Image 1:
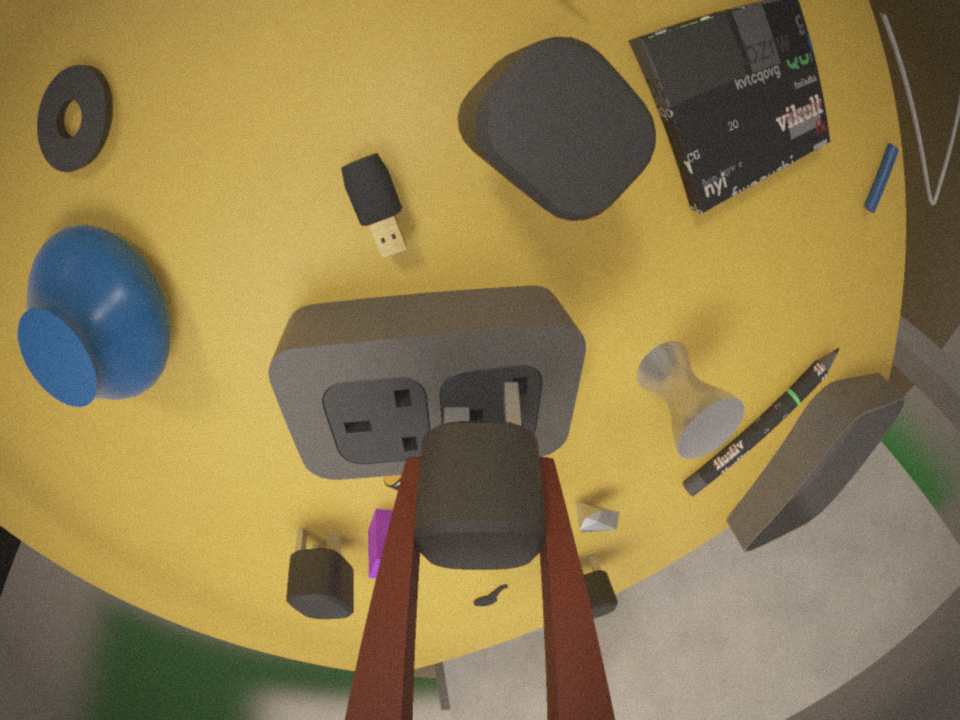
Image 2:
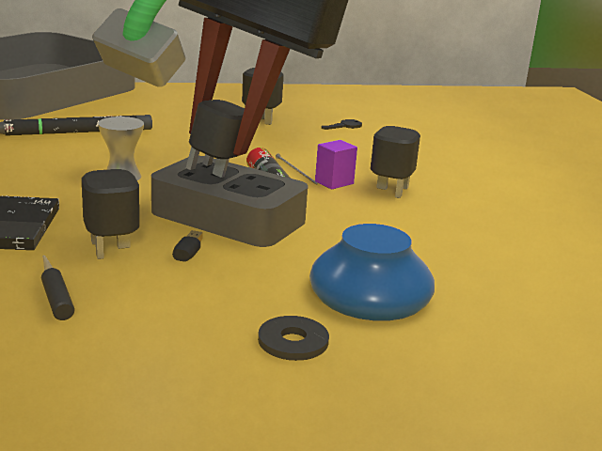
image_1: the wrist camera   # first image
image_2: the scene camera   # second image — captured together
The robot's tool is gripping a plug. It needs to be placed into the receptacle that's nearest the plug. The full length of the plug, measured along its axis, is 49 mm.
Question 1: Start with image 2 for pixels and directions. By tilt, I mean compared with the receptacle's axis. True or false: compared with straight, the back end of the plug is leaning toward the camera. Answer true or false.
false
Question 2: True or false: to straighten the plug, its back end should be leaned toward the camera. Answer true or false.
true
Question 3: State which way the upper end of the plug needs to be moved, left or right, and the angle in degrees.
Left, 13 degrees
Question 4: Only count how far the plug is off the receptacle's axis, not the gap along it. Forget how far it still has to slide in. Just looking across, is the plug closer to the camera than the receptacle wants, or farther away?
closer
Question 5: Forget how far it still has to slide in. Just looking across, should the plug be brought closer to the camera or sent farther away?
farther away
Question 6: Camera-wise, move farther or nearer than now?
Farther
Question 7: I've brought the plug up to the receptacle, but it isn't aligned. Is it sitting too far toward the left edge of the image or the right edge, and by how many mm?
The right edge, 0.7 mm
